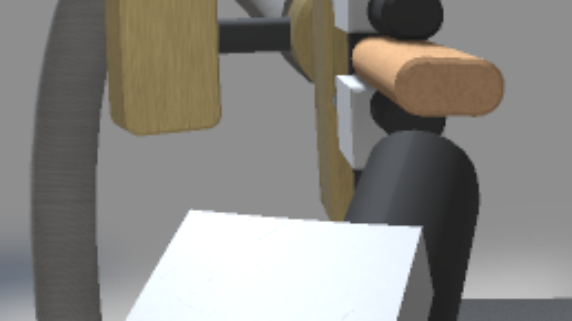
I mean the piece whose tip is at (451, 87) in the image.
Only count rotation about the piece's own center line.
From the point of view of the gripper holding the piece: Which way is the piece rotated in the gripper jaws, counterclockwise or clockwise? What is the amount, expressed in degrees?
4.6° counterclockwise
